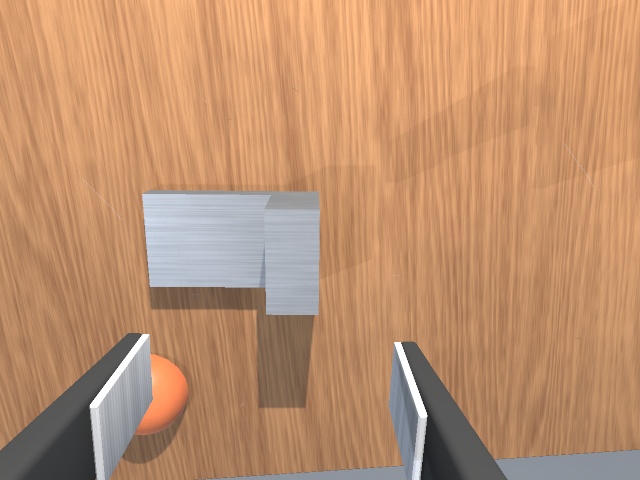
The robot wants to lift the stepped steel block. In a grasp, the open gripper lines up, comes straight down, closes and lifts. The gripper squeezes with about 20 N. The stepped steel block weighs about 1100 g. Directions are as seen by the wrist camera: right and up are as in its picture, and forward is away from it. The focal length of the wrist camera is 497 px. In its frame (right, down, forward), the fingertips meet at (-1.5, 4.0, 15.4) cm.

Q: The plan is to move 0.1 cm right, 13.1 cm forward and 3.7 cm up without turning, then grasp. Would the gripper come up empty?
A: No

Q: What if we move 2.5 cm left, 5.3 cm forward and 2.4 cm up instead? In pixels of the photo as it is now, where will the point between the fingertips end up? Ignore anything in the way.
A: (224, 279)

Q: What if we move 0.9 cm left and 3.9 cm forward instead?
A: (259, 344)

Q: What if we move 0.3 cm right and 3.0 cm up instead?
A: (281, 272)
